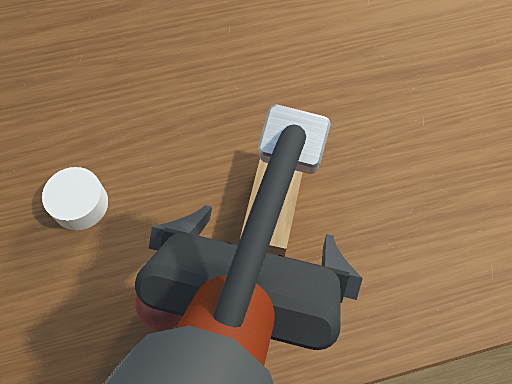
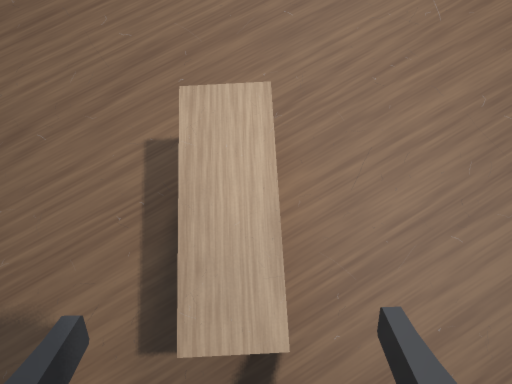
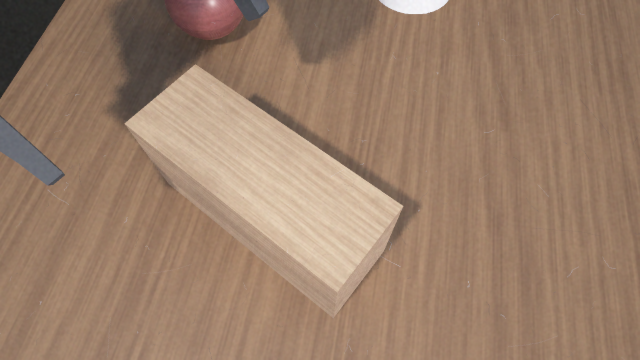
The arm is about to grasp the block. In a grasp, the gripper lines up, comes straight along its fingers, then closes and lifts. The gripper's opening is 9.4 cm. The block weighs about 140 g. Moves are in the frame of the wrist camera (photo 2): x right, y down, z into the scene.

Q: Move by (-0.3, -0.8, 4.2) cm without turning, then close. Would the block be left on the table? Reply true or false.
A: false

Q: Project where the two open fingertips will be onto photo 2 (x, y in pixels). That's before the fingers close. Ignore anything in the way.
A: (123, 273) and (339, 267)

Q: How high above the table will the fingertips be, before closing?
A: 2.9 cm
